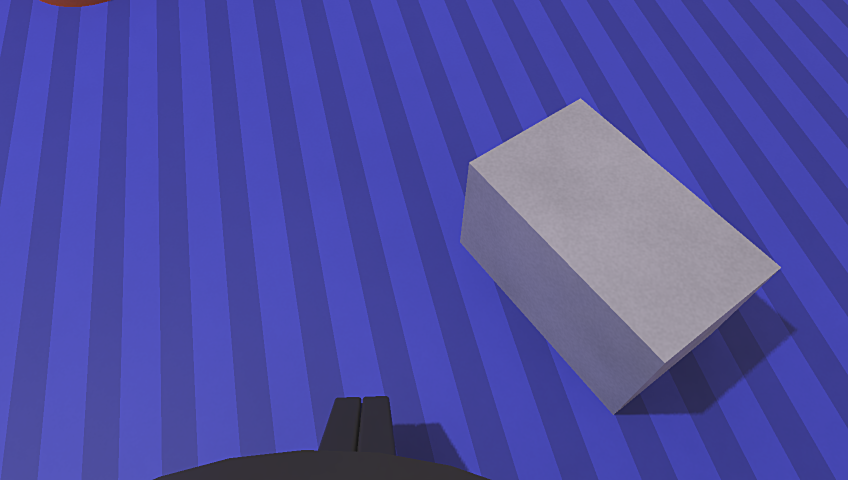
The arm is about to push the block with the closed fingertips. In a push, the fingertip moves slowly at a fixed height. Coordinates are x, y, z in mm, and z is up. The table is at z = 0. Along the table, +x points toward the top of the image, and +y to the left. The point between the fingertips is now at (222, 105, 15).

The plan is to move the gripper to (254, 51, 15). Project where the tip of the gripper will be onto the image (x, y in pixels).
(600, 284)

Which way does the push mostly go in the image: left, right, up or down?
right

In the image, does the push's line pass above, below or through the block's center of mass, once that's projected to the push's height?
Below it

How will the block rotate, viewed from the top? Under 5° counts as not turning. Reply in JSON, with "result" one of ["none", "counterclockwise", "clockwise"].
{"result": "counterclockwise"}

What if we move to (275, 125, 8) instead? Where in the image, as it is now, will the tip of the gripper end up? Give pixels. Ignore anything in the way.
(297, 227)
